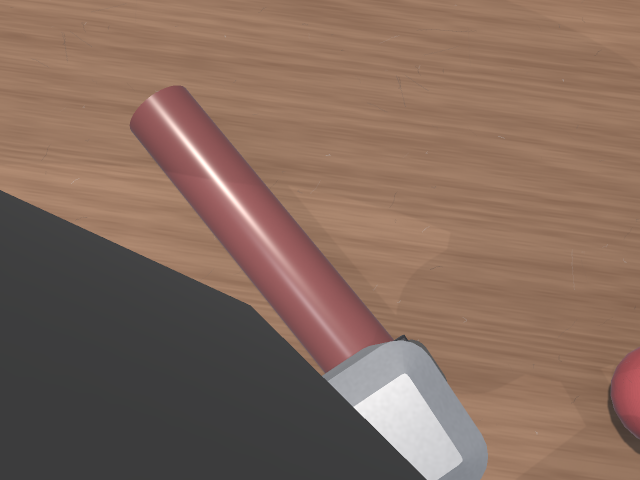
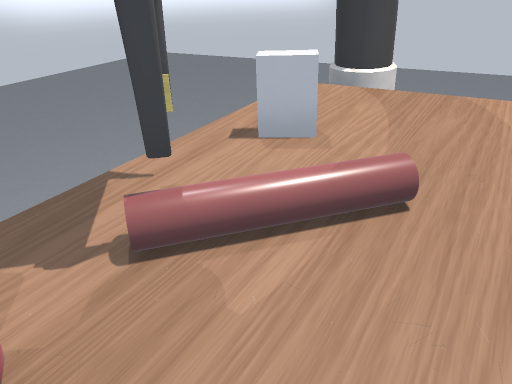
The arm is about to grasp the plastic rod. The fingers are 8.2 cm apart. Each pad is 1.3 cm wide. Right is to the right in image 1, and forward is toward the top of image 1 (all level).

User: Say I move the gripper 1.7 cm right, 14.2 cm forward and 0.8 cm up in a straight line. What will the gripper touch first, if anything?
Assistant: Nothing
